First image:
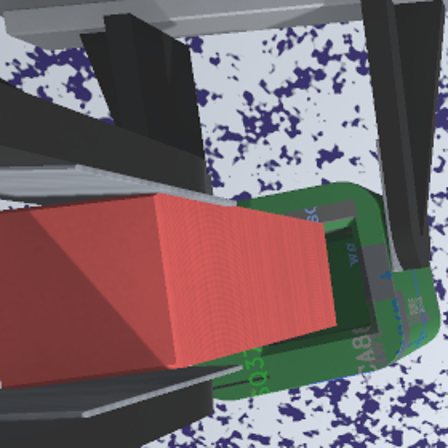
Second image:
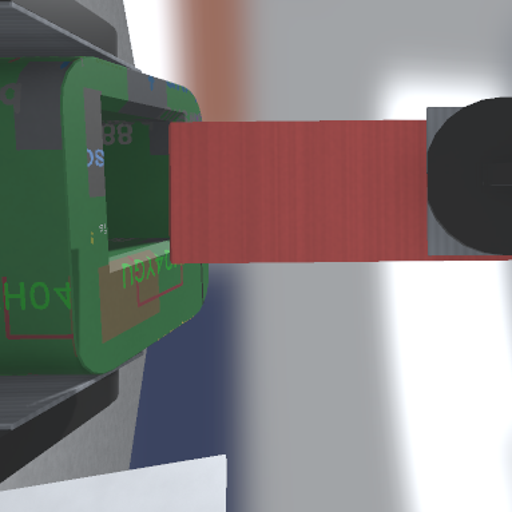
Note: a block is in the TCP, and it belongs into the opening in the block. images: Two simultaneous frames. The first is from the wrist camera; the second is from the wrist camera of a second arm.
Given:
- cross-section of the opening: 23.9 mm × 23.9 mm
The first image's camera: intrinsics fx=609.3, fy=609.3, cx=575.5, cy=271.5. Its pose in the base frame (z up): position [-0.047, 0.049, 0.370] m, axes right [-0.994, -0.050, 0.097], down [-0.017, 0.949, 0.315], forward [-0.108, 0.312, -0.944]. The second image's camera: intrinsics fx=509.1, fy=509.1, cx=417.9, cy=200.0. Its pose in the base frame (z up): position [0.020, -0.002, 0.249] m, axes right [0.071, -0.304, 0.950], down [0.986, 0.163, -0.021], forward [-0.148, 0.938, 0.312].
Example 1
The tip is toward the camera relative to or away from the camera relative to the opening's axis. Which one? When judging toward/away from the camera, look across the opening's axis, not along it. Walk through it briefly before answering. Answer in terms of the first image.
The first image: tip at [279, 280], opening at [307, 286]
The second image: tip at [197, 194], opening at [152, 182]
Let g be the gap along the axis, d the offset away from the first image's camera, and s the offset downward in the first image
s ≈ -1.4 mm
In the first image it looks 5.6 mm out along the axis: 0.36 g + 0.93 d + 0.01 s = 5.6
In the second image it looks 7.2 mm out along the axis: 0.88 g - 0.06 d + 0.47 s = 7.2
Solving: g = 9.1 mm, d = 2.5 mm
Answer: Away
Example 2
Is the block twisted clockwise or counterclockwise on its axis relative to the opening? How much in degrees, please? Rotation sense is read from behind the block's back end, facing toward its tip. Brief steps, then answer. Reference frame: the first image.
Across its tip, its midline runs from [272, 232] to [285, 329]
Matched to the opening, that would run from [268, 233] to [289, 328]
So it's rolled about 4° clockwise
Answer: Clockwise, 4 deg
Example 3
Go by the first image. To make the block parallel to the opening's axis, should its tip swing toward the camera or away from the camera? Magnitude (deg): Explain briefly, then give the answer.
If it were straight, the block would be seen about 23° from end-on
It's seen about 23° from end-on
Its back end leans 23 - 23 = 0°
Answer: 0 deg
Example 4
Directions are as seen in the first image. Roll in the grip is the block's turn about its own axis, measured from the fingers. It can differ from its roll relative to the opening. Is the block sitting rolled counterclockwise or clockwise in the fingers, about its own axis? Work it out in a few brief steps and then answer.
Across its tip, its midline runs from [272, 232] to [285, 329]
Square in the fingers, that would run from [277, 232] to [280, 329]
So it's rolled about 5° counterclockwise
Answer: Counterclockwise
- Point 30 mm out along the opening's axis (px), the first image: [242, 289]
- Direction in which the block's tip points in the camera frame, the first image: [-0.05, -0.01, 1.00]
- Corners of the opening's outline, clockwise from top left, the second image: [108, 108], [180, 121], [185, 237], [116, 258]
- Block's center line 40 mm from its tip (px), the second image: [420, 191]
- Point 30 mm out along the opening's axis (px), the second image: [316, 180]
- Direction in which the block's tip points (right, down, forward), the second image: [-1.00, 0.01, 0.00]
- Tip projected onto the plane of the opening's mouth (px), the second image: [147, 194]
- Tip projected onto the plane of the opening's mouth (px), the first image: [296, 280]
